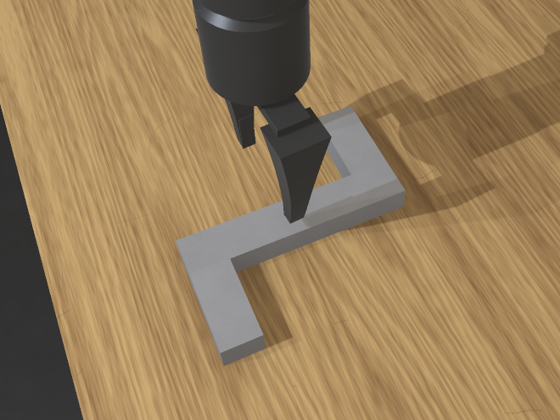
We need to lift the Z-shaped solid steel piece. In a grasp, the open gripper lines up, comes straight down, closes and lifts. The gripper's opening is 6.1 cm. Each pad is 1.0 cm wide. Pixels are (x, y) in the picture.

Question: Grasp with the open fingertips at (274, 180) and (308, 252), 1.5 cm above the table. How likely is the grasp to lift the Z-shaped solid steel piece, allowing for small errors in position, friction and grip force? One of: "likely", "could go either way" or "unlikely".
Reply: likely
